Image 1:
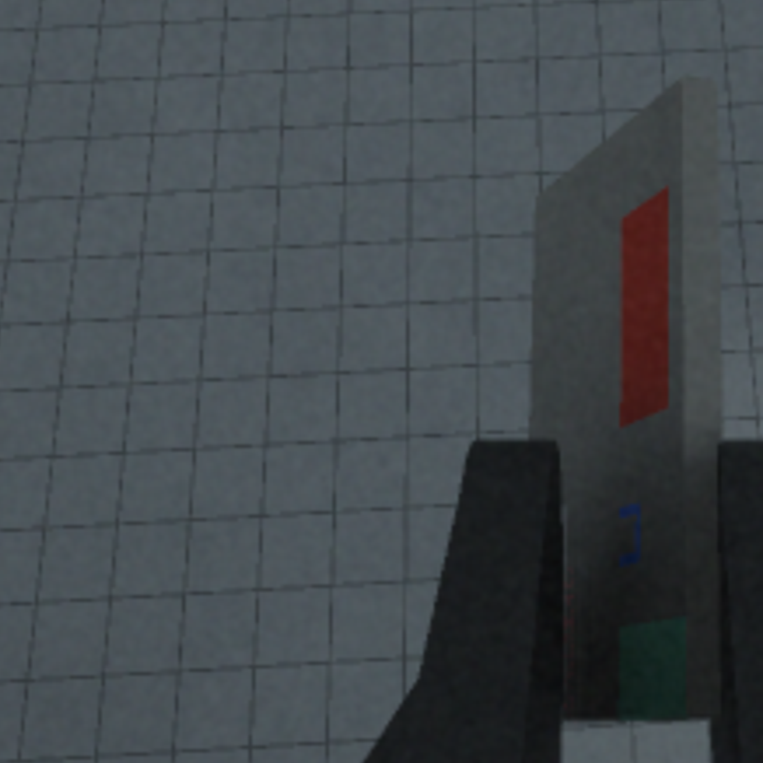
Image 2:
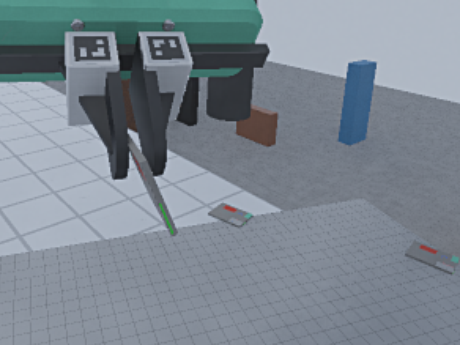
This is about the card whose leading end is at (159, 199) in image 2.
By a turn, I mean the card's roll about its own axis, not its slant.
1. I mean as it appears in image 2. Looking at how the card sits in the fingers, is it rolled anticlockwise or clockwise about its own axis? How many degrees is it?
Anticlockwise, 22°
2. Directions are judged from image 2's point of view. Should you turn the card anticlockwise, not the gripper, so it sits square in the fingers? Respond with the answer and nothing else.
No
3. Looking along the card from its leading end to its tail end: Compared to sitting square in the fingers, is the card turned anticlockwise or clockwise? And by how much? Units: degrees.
Anticlockwise, 22°
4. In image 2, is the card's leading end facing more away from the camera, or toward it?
Toward
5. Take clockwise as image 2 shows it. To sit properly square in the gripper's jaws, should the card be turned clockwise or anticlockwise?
Clockwise
